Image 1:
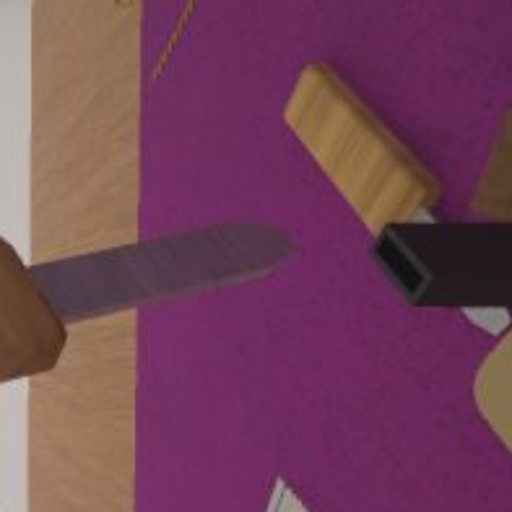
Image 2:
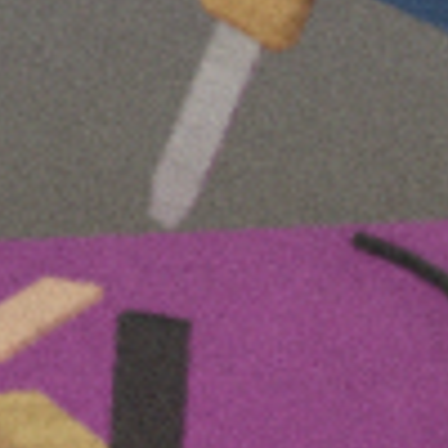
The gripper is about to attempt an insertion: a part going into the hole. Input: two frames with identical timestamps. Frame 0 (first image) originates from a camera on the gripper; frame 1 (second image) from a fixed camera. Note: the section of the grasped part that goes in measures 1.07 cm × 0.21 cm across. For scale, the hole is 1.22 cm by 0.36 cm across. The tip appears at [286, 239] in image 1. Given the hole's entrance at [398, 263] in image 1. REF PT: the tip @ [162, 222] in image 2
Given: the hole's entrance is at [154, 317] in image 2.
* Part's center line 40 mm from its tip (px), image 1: [73, 288]
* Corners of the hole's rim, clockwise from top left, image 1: [385, 233], [424, 277], [412, 295], [375, 250]
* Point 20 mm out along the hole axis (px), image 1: [279, 263]
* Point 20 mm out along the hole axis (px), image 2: [159, 227]
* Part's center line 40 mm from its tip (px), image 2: [232, 57]
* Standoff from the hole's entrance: 20.0 mm
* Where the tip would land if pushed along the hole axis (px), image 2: [156, 312]
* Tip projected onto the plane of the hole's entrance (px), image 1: [407, 239]
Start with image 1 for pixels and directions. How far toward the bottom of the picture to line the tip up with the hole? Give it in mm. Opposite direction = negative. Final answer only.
+3.9
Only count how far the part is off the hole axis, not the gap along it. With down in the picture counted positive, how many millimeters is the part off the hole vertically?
-3.9 mm
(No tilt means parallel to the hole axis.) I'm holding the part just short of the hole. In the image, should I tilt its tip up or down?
Down
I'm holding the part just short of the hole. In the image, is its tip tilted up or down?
Up
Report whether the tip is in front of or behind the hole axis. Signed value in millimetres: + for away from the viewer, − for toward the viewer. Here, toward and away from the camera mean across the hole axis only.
-1.4
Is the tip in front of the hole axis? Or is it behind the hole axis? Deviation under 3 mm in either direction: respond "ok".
ok
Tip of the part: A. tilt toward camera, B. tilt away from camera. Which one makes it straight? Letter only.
A
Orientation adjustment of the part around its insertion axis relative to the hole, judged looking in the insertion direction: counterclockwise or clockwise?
counterclockwise
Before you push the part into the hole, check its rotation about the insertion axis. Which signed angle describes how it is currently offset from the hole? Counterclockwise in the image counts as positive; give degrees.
-8°
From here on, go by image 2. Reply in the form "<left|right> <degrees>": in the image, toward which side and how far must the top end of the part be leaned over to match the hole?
left 18
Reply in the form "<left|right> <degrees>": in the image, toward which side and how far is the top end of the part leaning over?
right 18
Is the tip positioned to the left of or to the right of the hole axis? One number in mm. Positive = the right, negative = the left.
+0.4
